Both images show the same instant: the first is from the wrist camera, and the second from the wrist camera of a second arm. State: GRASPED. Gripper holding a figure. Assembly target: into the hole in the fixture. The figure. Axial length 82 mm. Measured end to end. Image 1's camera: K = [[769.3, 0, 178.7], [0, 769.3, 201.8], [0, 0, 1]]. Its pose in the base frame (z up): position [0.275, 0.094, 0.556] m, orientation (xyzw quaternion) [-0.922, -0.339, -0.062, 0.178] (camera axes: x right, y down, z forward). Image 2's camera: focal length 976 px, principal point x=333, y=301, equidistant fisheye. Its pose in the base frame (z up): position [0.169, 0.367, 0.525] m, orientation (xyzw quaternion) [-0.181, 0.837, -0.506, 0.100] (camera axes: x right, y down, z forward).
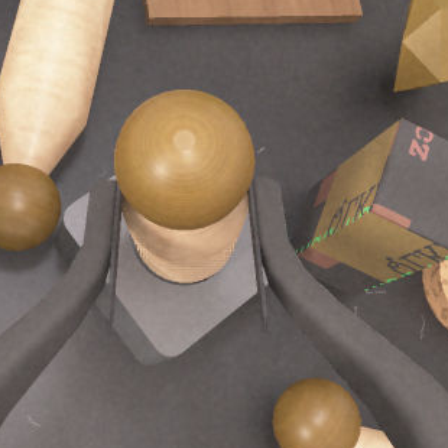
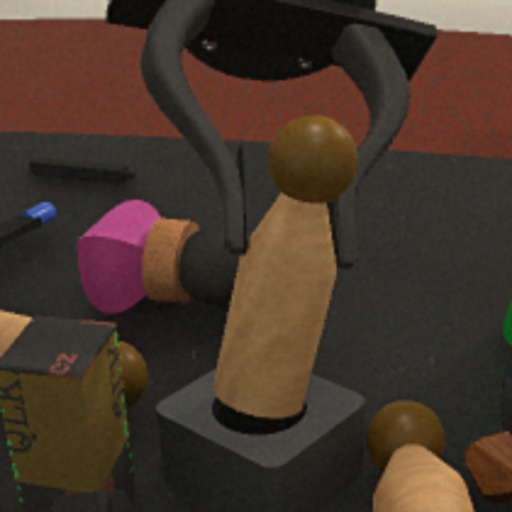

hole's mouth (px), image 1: x=181, y=233
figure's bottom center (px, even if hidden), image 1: x=185, y=231
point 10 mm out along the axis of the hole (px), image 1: x=190, y=223
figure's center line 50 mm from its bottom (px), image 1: x=184, y=187
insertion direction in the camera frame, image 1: [-0.24, 0.29, 0.93]
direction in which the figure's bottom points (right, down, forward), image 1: [0.01, 0.21, 0.98]
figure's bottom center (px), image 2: x=257, y=396
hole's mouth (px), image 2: x=259, y=407
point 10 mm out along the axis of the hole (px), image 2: x=258, y=377
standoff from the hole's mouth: 0.003 m
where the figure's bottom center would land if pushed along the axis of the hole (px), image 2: x=258, y=406
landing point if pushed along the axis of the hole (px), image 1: x=182, y=235
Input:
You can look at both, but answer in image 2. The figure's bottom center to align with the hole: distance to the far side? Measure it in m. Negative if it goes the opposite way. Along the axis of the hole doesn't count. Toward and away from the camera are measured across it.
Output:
0.000
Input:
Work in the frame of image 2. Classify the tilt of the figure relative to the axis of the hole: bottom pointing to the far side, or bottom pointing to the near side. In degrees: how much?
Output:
near side, 8 degrees
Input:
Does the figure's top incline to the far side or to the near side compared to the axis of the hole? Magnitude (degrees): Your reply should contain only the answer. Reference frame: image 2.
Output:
far side, 8 degrees
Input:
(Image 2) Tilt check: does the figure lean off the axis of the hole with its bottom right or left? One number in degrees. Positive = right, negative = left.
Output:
-13
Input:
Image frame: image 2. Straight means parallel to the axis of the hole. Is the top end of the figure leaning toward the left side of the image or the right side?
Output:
Right side
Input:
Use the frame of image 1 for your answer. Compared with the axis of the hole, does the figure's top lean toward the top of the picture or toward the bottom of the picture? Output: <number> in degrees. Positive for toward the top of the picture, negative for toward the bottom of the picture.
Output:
-5
